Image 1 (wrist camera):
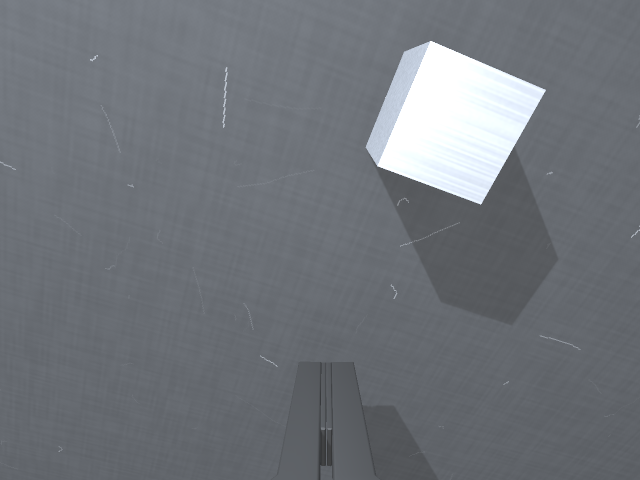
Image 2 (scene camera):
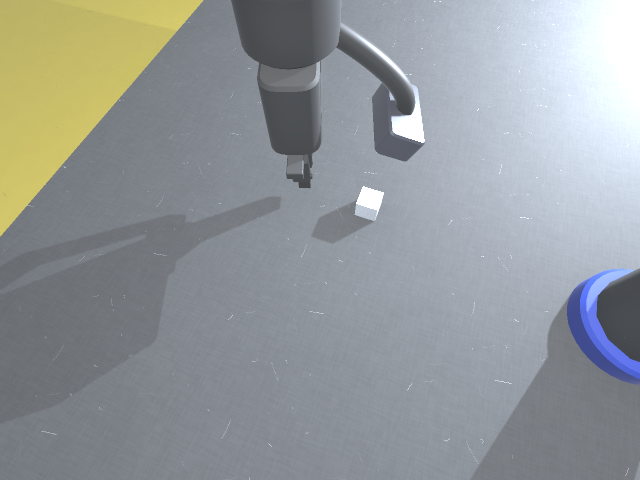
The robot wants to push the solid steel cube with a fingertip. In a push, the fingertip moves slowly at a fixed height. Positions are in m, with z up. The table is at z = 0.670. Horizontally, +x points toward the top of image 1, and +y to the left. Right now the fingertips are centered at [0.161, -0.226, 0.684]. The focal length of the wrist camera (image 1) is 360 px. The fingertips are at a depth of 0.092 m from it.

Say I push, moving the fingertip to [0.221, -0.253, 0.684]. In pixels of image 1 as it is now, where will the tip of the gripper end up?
[474, 133]

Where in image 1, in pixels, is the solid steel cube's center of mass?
[440, 123]

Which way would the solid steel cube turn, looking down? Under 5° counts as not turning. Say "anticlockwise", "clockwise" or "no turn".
anticlockwise
